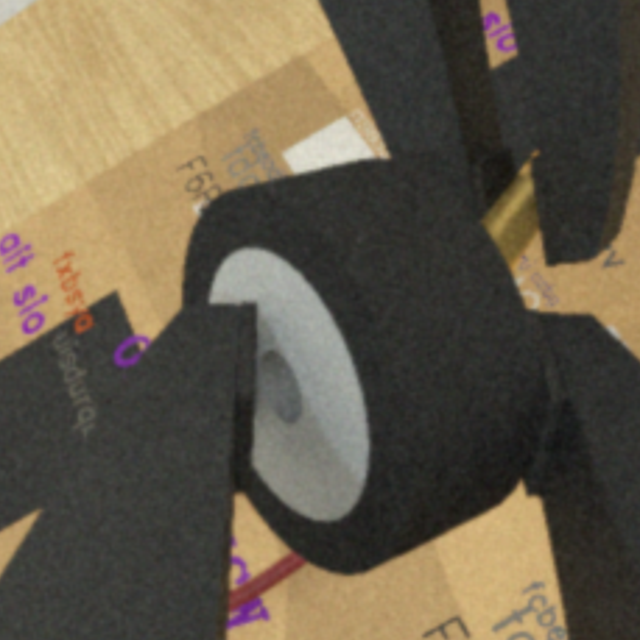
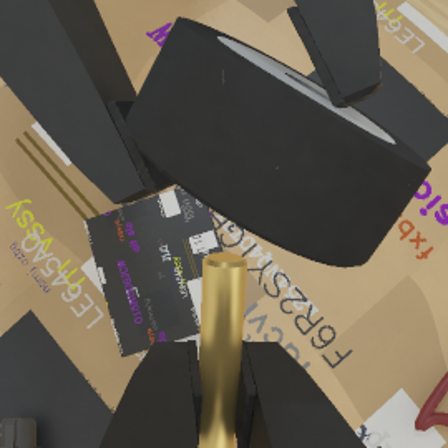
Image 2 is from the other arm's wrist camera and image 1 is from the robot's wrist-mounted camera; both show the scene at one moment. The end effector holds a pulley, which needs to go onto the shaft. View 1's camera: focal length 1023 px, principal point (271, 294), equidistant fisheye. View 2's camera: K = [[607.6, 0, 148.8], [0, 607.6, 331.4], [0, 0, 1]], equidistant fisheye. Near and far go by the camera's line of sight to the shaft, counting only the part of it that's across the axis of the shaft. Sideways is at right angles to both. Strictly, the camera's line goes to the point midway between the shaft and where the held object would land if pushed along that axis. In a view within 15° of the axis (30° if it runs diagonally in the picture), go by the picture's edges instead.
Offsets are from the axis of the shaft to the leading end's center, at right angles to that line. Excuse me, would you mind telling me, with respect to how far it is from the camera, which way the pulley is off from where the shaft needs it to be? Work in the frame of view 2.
Too far from the camera

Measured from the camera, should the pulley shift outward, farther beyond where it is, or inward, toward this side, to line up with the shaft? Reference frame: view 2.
Inward

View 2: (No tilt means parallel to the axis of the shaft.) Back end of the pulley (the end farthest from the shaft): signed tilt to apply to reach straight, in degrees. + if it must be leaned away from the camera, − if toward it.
8°

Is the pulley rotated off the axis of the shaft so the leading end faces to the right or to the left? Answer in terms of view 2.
left
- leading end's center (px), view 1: (409, 340)
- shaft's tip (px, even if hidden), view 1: (470, 283)
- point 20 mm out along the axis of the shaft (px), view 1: (406, 371)
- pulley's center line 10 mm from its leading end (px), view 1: (338, 366)
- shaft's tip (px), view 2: (225, 257)
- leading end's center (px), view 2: (250, 183)
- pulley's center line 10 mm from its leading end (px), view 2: (283, 129)
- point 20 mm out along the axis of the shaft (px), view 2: (229, 128)
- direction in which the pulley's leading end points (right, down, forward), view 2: [-0.43, 0.73, 0.52]
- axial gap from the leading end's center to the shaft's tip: 11 mm
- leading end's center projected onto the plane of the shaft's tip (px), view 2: (246, 255)
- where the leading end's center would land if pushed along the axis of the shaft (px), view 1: (445, 293)
